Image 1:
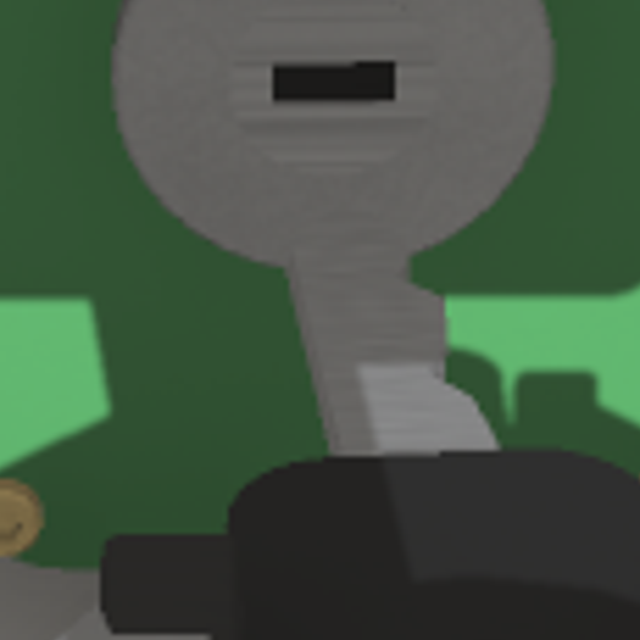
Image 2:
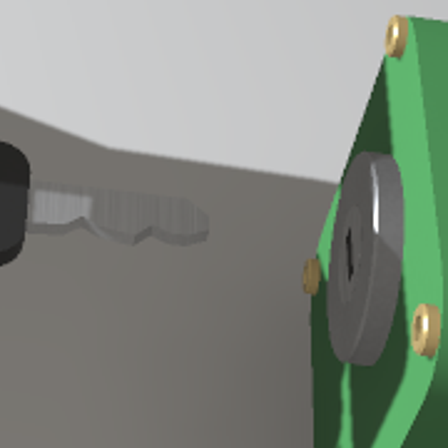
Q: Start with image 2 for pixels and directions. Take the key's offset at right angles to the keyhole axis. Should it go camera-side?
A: Yes.
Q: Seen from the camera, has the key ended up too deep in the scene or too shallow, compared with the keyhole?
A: Too deep
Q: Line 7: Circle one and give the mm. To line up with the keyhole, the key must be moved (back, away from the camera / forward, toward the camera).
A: Forward, toward the camera, 0.8 mm
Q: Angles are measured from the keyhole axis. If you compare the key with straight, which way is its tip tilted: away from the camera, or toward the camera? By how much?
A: Away from the camera, 2 degrees
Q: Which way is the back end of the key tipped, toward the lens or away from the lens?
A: Toward the lens
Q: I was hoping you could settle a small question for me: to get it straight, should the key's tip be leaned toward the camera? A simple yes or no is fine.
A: Yes
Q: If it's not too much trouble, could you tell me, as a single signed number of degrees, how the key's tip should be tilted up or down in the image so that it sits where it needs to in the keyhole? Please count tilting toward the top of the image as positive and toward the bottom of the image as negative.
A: -2°
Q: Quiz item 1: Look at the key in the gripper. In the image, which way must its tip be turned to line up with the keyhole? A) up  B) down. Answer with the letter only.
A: B
